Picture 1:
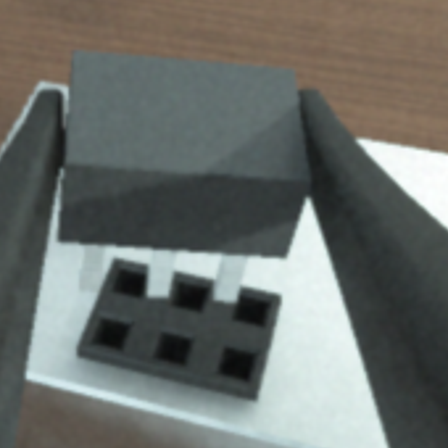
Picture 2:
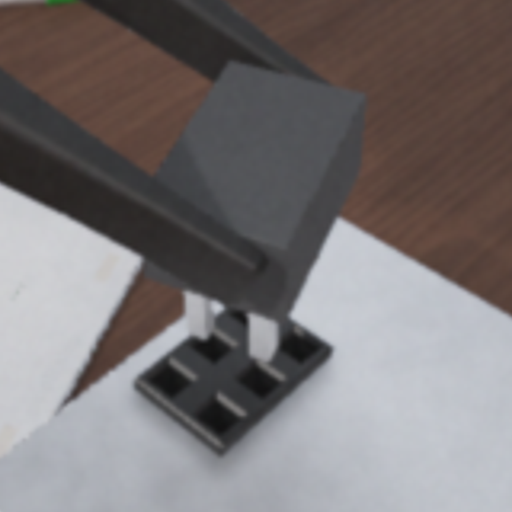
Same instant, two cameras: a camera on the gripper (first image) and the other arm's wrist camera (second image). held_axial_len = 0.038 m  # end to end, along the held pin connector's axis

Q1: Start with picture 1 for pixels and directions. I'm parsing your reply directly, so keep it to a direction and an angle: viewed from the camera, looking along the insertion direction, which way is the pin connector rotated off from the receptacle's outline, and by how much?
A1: counterclockwise 17°
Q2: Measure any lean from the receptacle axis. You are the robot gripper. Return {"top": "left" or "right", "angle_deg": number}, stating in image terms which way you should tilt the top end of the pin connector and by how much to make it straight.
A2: {"top": "left", "angle_deg": 9}
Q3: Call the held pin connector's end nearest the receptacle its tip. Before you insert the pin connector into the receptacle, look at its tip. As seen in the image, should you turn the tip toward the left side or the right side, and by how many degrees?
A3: The right side, 9 degrees
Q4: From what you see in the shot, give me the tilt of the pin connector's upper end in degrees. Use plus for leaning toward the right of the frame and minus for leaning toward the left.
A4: 9°
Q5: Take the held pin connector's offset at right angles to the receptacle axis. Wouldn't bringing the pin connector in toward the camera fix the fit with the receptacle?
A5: Yes
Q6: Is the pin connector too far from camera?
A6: Yes
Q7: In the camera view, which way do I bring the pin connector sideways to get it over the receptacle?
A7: To the right
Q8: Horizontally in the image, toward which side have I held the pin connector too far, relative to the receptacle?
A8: The left.
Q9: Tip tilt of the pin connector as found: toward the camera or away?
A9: As found, the tip is tilted 3° away from the camera.
